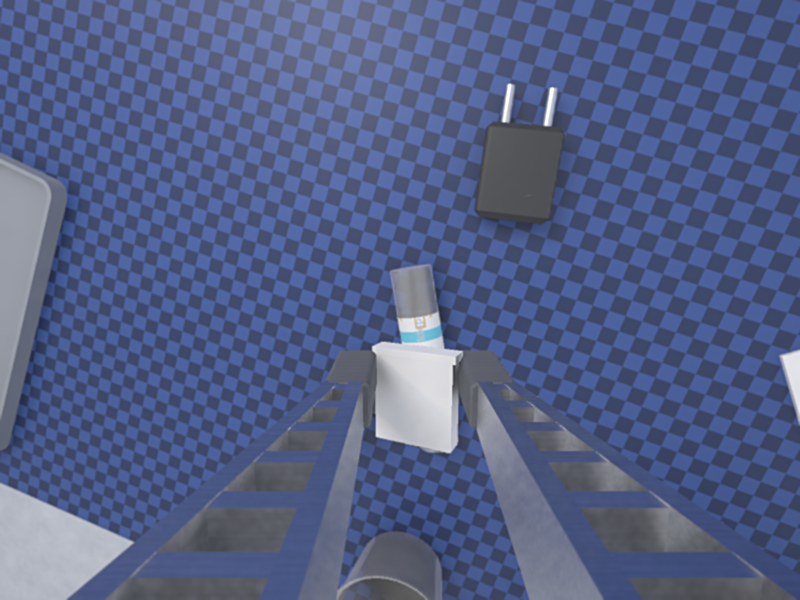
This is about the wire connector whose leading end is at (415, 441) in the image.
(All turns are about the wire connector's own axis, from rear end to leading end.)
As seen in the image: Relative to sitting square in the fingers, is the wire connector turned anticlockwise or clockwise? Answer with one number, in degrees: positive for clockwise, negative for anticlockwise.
25.3

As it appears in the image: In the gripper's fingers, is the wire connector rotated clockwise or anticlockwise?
Clockwise

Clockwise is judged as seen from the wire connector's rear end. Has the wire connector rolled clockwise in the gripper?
Yes

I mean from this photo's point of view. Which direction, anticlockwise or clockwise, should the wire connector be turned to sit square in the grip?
Anticlockwise
